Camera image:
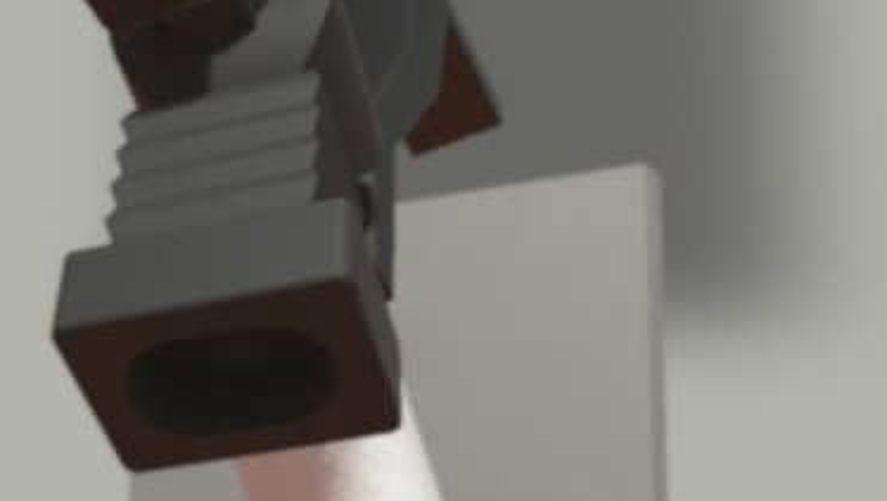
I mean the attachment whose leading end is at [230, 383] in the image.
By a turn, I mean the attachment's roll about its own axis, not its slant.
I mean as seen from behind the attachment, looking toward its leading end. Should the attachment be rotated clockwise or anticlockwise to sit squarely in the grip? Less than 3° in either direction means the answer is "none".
clockwise
